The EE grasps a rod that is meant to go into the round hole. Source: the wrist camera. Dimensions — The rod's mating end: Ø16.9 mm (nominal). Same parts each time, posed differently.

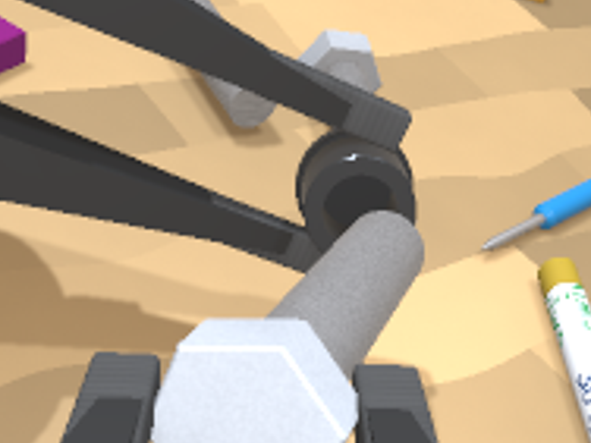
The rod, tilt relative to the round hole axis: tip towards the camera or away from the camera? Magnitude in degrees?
Away, 7 deg
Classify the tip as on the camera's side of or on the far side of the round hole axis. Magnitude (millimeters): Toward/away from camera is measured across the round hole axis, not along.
Far side, 1 mm
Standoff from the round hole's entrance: 26 mm

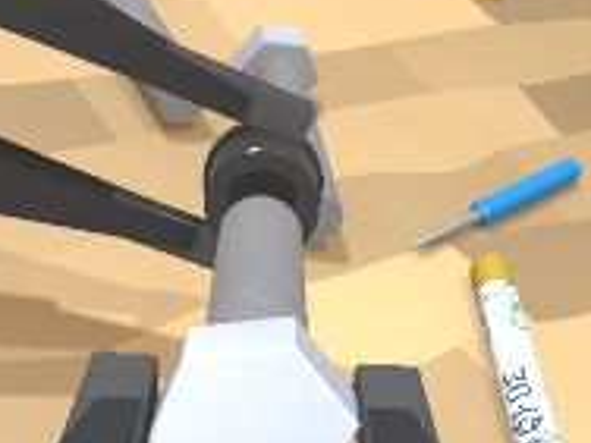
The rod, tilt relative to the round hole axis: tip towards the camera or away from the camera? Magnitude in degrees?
0 deg
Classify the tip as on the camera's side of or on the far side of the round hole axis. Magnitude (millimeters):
0 mm
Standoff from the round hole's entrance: 21 mm

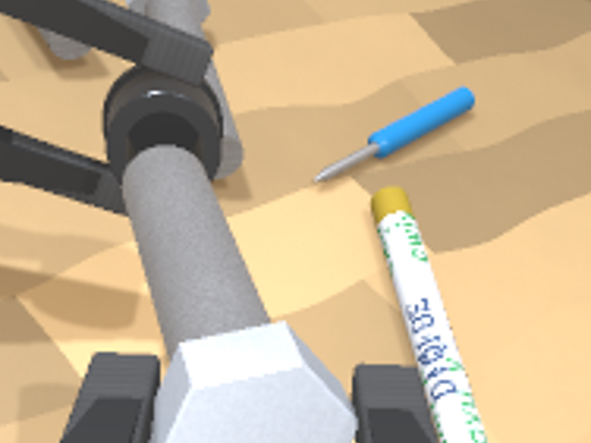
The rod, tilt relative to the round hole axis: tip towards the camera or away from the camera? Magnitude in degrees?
Towards, 5 deg
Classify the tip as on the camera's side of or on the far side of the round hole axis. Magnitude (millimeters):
Camera's side, 3 mm
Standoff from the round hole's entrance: 31 mm

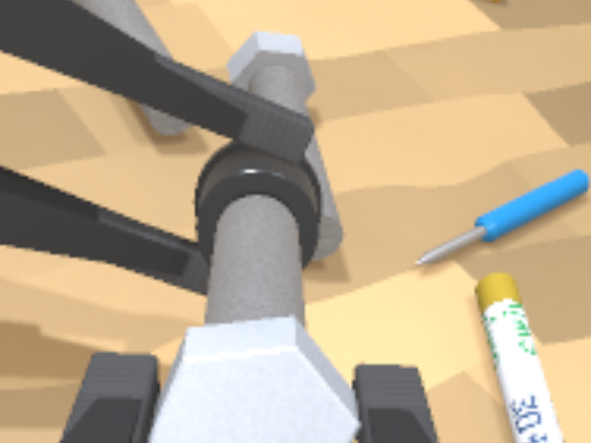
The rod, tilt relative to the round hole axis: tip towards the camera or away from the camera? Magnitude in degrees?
0 deg
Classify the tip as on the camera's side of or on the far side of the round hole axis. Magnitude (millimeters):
0 mm
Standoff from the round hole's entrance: 3 mm

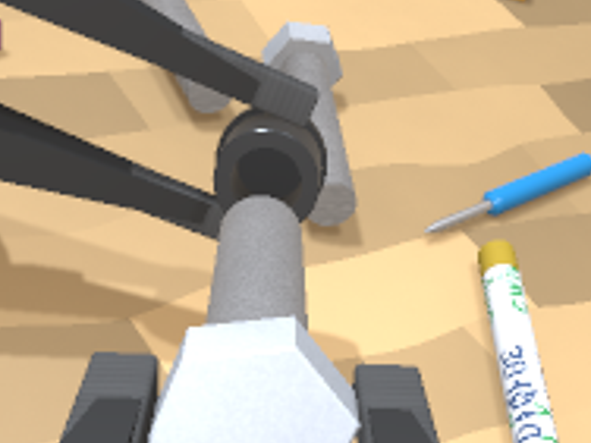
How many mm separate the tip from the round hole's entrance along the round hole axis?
Hard to tell at this size: about 28 to 55 mm. A closer look would help.

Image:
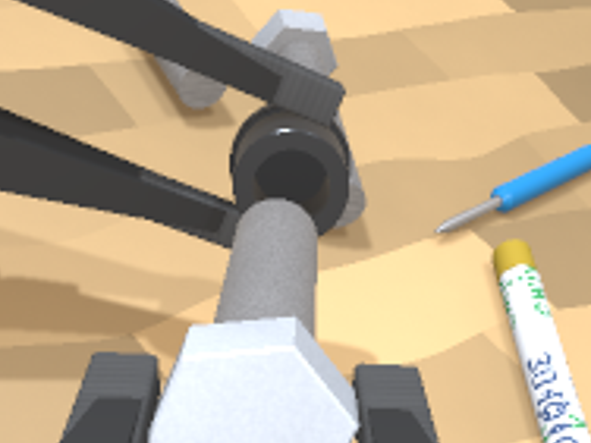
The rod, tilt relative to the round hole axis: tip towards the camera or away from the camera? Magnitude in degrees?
Away, 1 deg
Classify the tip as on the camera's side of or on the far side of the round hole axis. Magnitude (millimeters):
Far side, 5 mm
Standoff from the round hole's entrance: 20 mm

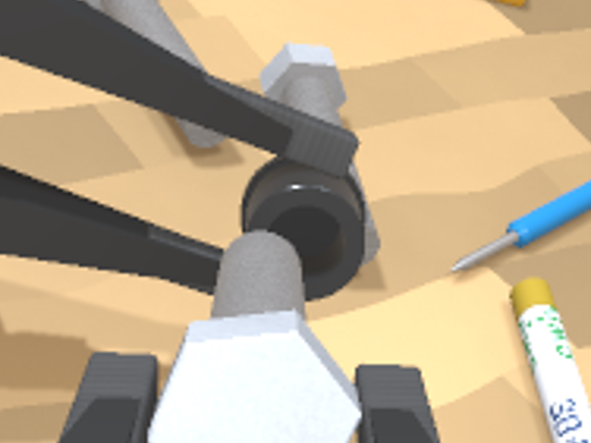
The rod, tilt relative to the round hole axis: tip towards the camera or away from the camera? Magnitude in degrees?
Away, 6 deg
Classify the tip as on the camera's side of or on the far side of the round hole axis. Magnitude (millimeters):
Far side, 3 mm
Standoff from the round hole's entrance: 6 mm

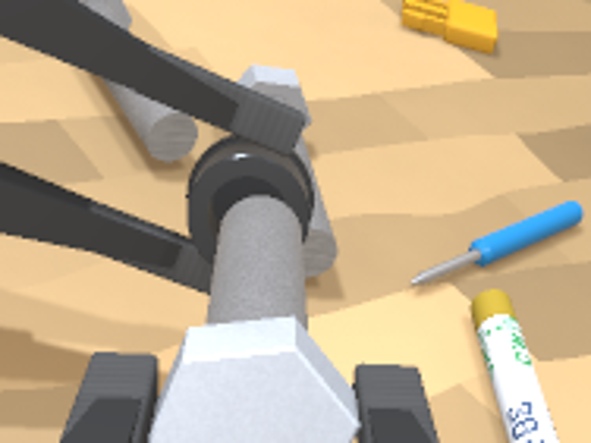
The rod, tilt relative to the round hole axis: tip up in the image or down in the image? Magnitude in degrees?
Up, 5 deg
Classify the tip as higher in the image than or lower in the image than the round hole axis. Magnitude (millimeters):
Lower, 3 mm
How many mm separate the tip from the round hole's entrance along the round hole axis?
Hard to tell from nearly end-on: about 0 to 17 mm. A side view would help.
